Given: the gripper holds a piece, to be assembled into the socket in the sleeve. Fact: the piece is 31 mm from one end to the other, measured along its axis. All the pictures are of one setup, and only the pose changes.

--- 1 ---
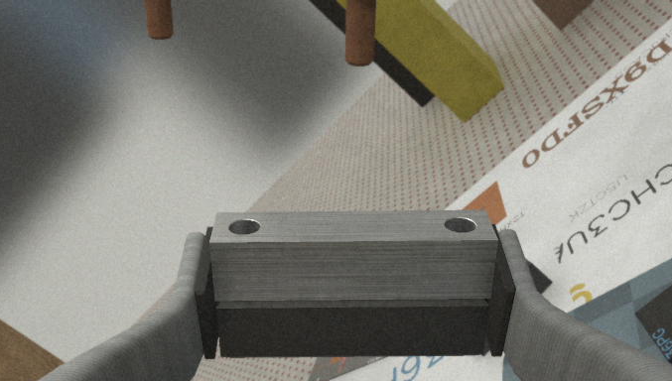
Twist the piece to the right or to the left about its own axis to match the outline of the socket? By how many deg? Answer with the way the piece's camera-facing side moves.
right, 27 degrees

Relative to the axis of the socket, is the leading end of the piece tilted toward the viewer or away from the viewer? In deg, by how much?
toward, 3 degrees

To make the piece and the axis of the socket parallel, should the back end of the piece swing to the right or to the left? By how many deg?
left, 1 degree
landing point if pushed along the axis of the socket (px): (262, 209)

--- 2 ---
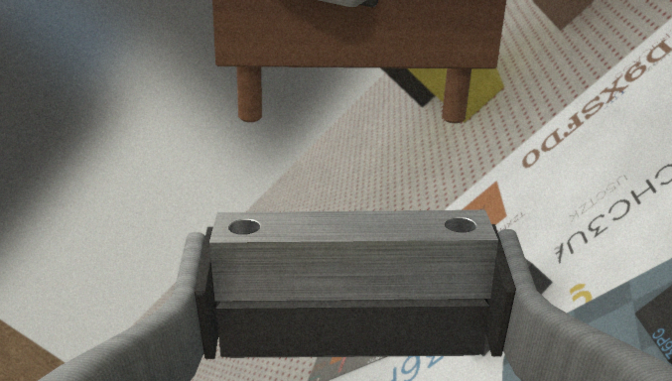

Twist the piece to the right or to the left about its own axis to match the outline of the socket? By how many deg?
left, 3 degrees

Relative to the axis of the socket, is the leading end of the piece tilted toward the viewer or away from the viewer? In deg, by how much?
toward, 1 degree

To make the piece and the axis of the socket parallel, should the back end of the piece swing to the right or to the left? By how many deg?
left, 2 degrees
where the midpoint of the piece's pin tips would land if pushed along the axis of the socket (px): (351, 185)

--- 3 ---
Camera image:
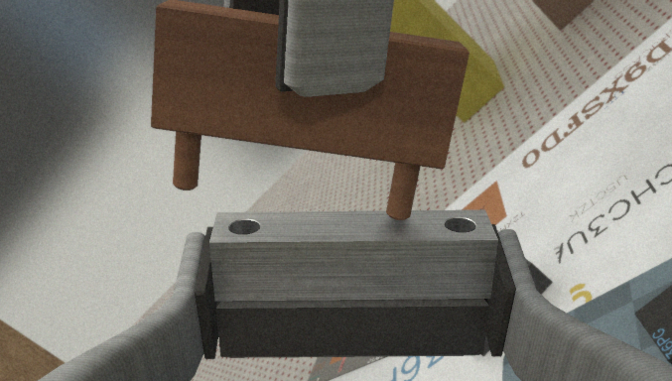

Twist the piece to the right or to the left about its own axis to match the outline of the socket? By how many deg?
right, 2 degrees

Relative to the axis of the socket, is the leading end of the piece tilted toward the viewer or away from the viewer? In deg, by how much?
toward, 6 degrees

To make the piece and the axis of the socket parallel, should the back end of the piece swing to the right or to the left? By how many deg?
left, 8 degrees
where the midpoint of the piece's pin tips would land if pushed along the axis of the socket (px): (292, 218)

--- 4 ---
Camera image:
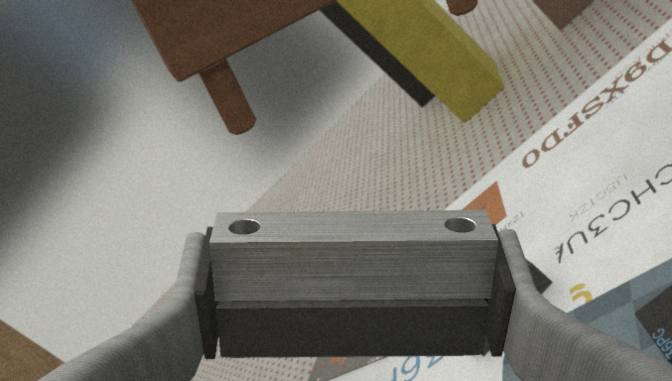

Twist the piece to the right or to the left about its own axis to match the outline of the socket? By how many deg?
left, 20 degrees

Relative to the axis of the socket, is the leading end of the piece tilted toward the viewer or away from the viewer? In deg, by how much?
away, 1 degree

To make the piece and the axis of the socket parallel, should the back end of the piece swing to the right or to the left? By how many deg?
right, 22 degrees
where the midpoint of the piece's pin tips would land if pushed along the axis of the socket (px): (354, 242)

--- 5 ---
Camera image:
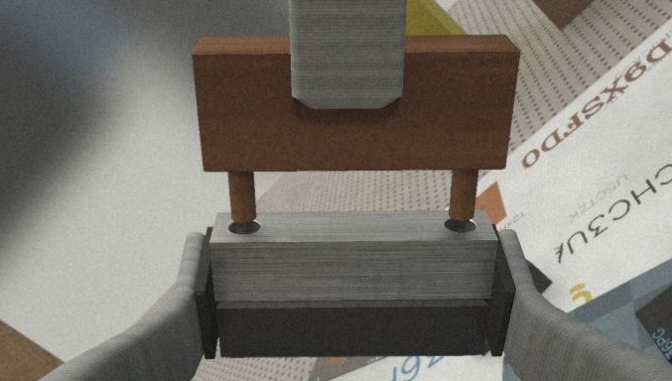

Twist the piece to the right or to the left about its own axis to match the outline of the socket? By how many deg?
0 degrees

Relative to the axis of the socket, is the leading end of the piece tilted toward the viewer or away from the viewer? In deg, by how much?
0 degrees

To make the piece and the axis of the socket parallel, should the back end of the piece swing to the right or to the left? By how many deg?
0 degrees
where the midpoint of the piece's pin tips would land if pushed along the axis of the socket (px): (352, 225)

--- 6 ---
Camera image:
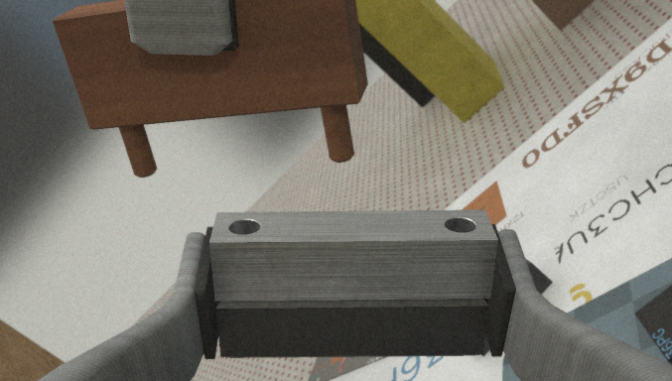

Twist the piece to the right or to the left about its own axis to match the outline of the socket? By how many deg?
right, 12 degrees

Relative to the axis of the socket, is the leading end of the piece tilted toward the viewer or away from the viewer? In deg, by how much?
toward, 1 degree

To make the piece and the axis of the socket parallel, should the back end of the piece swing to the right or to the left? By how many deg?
right, 9 degrees
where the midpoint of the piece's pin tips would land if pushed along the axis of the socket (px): (243, 204)

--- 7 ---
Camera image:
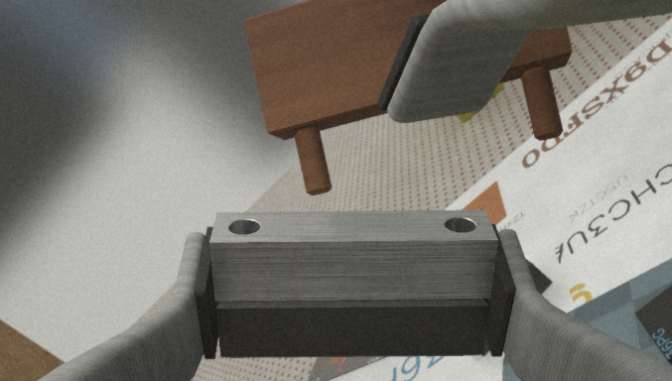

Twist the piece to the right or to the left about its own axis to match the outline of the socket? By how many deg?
right, 10 degrees

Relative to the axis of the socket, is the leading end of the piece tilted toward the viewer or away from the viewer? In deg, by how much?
toward, 31 degrees

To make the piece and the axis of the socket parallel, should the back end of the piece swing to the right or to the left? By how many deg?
right, 15 degrees
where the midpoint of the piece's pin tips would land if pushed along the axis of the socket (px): (425, 235)

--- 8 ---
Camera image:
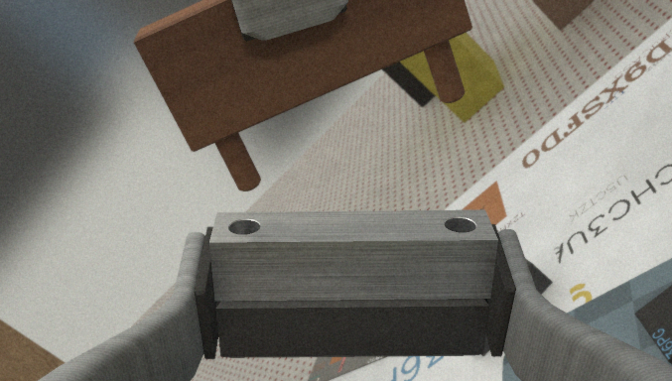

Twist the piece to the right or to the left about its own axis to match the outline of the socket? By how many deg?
left, 8 degrees

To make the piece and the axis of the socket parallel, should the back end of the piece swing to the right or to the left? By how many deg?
right, 22 degrees
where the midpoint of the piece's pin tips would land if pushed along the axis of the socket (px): (350, 212)
